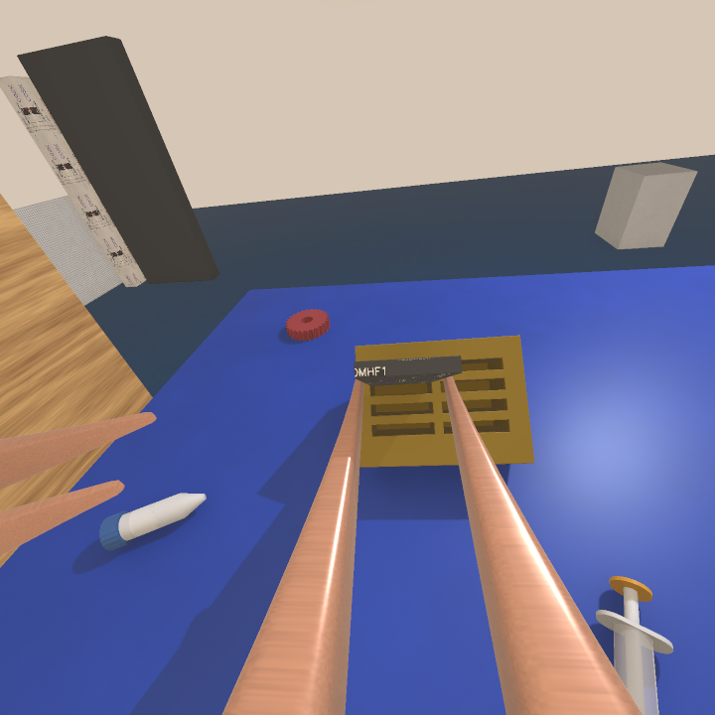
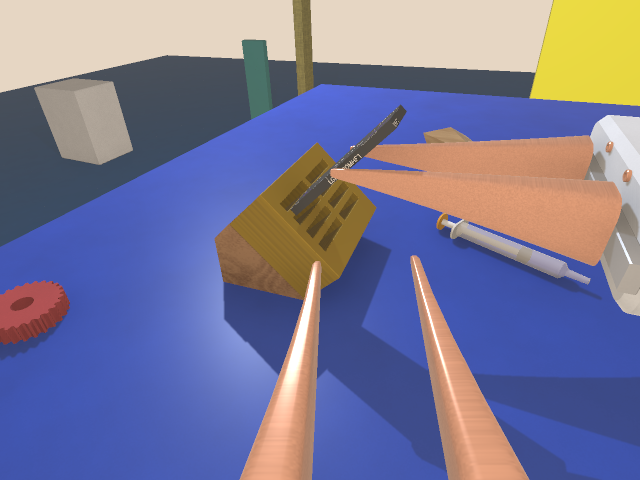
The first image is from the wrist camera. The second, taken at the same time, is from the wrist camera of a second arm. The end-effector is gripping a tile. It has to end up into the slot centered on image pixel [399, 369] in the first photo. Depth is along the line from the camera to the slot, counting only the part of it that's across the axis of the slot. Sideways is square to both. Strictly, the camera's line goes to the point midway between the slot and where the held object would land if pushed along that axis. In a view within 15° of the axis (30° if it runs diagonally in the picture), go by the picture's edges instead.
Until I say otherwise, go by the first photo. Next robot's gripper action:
Swing the tile's back end 2° to the left, pivoting on its tip. Move the tile 6 mm toward the top of the picture. Then push it straight in.
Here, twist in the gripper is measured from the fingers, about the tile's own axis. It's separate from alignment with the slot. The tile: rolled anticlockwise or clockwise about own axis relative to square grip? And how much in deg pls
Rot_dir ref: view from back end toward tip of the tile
0°
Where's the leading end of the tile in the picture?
[399, 379]
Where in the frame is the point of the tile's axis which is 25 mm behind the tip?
[401, 376]
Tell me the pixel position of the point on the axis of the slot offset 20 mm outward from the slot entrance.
[398, 366]
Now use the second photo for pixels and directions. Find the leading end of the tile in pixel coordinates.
[303, 200]
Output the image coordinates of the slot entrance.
[295, 195]
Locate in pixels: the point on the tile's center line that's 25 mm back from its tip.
[330, 176]
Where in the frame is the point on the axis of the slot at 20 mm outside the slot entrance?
[316, 176]
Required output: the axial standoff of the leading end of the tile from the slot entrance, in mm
1
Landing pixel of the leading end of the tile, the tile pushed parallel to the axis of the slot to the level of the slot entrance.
[301, 201]
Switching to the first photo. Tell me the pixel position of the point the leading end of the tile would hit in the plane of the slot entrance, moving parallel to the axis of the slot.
[399, 379]
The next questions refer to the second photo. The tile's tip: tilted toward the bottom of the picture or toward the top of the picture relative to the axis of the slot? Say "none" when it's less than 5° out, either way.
none
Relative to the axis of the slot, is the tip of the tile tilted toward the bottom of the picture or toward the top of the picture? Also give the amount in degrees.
1° down
